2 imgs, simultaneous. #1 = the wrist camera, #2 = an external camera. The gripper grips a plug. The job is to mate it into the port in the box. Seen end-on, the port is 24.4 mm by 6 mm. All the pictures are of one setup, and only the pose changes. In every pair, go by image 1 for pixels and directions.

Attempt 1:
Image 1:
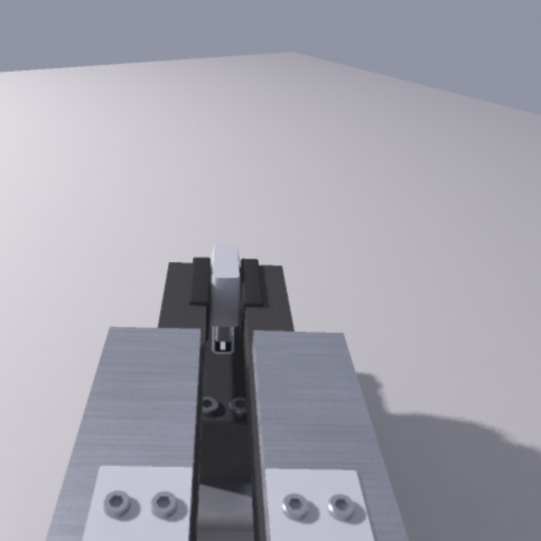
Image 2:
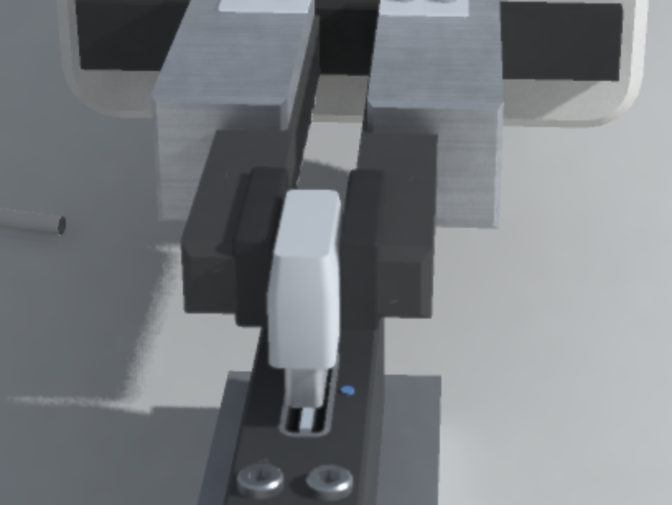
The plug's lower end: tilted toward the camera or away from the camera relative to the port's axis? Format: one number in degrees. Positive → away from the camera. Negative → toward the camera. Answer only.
0

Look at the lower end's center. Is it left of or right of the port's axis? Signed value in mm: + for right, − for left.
0.0

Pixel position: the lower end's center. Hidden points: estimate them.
x=223, y=321

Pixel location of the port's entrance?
x=223, y=330

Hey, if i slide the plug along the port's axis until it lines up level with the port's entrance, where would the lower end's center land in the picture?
x=223, y=330

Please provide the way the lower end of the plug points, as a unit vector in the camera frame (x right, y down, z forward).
[-0.04, 0.79, 0.61]

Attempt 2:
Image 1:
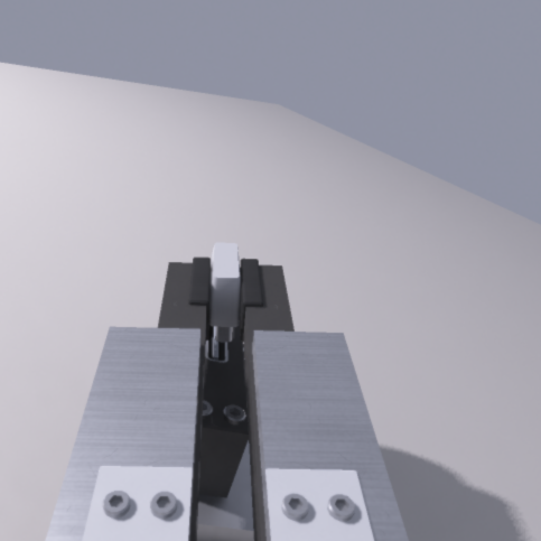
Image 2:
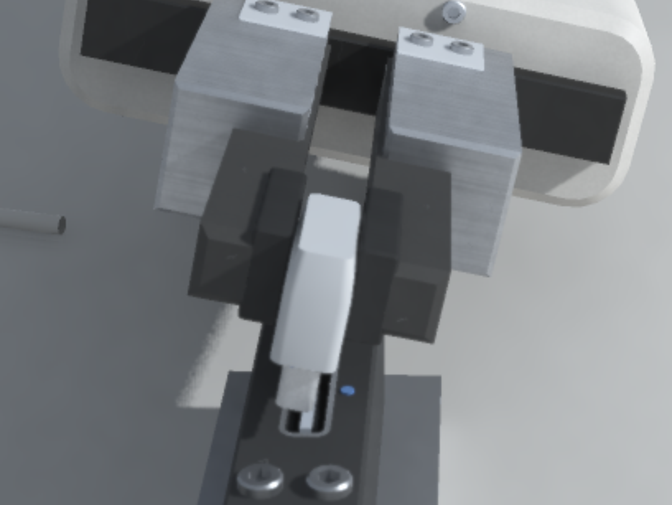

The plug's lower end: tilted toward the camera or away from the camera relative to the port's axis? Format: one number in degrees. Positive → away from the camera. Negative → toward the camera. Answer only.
6

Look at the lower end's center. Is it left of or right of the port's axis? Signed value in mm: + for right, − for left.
0.6

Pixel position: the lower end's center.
x=223, y=321

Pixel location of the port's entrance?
x=216, y=339

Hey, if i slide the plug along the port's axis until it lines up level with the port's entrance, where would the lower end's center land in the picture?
x=220, y=333

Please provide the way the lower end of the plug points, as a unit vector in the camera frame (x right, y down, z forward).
[-0.04, 0.79, 0.61]

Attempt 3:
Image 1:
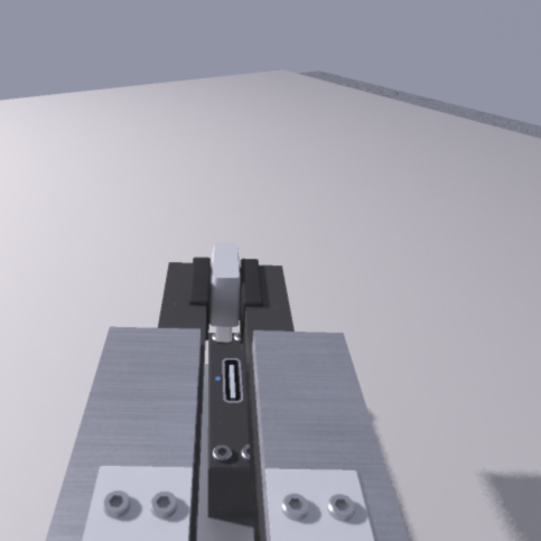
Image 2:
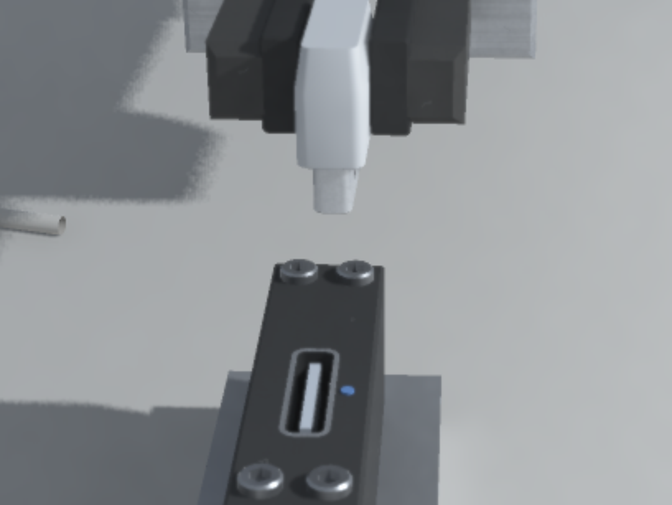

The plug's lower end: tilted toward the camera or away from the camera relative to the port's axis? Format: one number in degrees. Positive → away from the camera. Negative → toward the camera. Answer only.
0

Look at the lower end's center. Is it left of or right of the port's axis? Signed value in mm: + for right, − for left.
-4.2

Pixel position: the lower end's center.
x=223, y=321

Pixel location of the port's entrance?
x=232, y=379

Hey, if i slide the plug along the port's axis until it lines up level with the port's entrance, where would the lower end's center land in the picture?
x=221, y=389

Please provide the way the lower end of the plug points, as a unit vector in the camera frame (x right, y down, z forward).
[-0.04, 0.79, 0.61]
